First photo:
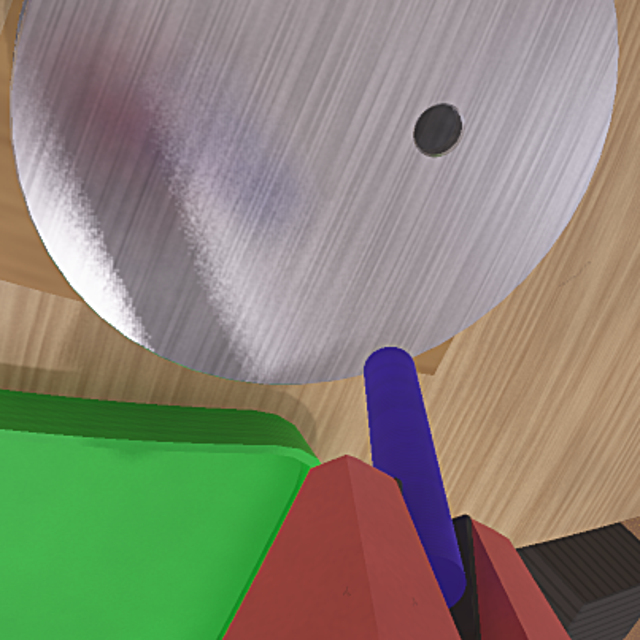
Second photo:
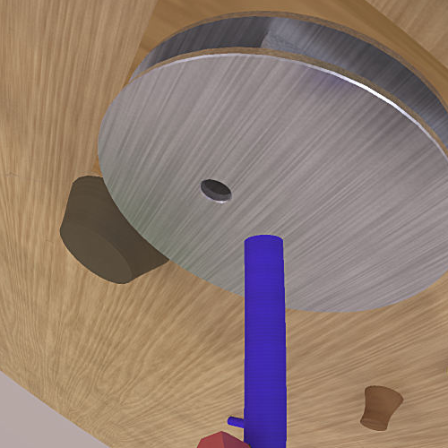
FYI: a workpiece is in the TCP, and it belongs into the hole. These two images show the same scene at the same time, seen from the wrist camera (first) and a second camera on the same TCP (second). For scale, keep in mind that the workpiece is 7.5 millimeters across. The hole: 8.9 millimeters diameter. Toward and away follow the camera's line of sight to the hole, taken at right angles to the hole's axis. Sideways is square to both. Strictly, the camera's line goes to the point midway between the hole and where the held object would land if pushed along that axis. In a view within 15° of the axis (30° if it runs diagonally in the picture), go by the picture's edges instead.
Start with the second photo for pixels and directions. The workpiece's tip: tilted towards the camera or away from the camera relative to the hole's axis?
Towards

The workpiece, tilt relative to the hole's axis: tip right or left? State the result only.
Left

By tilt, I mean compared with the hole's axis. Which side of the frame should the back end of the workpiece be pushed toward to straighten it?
Left

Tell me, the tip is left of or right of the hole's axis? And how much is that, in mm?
14 mm right

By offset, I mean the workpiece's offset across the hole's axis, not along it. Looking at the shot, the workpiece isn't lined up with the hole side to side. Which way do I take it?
Left

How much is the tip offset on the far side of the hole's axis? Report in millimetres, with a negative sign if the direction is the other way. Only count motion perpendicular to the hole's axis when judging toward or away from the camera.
-28
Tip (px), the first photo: x=389, y=370
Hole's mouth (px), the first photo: x=439, y=130
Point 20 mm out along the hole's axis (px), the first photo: x=496, y=175
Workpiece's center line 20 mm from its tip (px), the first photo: x=399, y=433
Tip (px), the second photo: x=263, y=241
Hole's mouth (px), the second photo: x=215, y=191
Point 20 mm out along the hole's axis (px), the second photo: x=189, y=251
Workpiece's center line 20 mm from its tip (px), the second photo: x=265, y=345
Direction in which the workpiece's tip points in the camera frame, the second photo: [0.03, -0.90, 0.43]
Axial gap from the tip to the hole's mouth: 28 mm
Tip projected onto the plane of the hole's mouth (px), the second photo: x=295, y=143
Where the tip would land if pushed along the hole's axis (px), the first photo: x=329, y=280
